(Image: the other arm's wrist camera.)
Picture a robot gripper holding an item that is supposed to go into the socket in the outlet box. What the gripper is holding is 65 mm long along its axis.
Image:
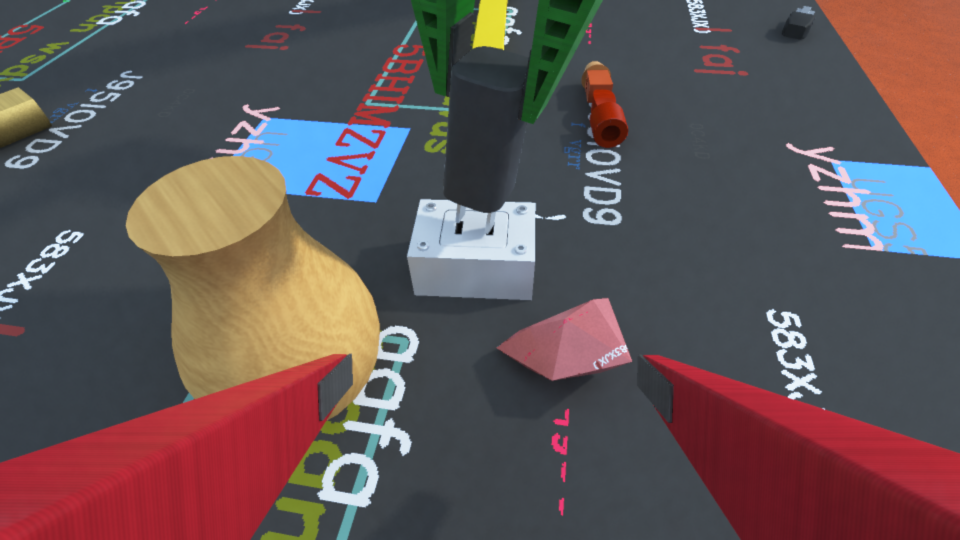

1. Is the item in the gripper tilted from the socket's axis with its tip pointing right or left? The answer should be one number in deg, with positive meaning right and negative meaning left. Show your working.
Tip at [474, 224]
50 mm back along its center line: [489, 111]
If it were straight, that would be at [469, 112]
The difference has a component of 20.5 px right
At about 3.04 px/mm, that's 20.5 / 3.04 = 6.7 mm
Its back end leans asin(6.7 / 50) = 8° that way, so its tip points left
Answer: -8
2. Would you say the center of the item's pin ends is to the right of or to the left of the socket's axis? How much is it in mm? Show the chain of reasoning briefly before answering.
Tip at [474, 224], socket at [474, 228]
Gap along the axis ≈ 2.2 mm
Pushed straight in, it lands at [474, 228]
Its miss has a component of 0.0 px right
Scale that way ≈ 2.47 px/mm
Offset = 0.0 / 2.47 = 0.0 mm
Answer: 0.0 mm
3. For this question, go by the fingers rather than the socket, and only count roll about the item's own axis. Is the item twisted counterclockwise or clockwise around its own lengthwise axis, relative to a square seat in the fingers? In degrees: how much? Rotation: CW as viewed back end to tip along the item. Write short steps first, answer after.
Across its tip, its midline runs from [458, 218] to [490, 230]
Square in the fingers, that would run from [458, 218] to [490, 230]
So it's rolled about 0°
Answer: 0 deg
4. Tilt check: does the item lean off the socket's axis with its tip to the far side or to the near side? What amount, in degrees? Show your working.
If it were straight, the item would be seen about 47° from end-on
It's seen about 48° from end-on
Its back end leans 48 - 47 = 1° to the far side, so its tip points to the near side
Answer: near side, 1 deg
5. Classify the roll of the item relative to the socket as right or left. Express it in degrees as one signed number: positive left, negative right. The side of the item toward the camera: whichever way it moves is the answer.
19
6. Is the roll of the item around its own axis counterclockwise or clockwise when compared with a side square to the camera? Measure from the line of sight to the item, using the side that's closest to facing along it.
clockwise
